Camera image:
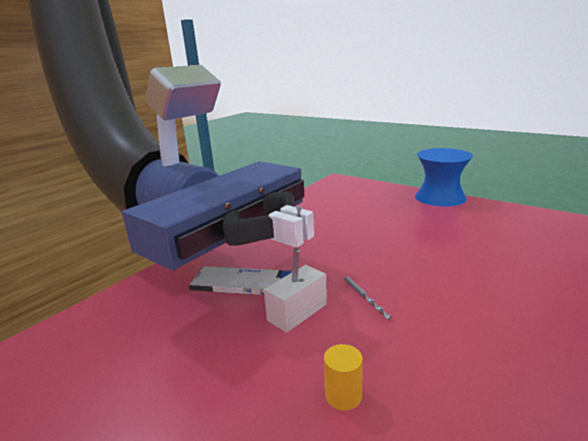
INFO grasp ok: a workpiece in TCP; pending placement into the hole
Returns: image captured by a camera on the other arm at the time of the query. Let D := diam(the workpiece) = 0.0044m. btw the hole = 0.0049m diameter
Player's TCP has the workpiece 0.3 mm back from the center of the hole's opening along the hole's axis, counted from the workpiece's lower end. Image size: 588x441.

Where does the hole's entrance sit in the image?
(301, 280)
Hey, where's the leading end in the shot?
(294, 281)
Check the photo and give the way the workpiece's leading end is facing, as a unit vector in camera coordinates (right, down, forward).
[-0.05, 0.90, 0.44]
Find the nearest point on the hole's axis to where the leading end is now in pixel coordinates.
(300, 279)
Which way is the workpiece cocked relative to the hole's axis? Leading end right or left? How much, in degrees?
6° left
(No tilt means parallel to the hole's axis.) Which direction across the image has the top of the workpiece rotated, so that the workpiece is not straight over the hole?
Right
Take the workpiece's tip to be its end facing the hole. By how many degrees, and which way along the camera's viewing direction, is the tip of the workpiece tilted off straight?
2° away from the camera
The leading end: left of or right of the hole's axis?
left
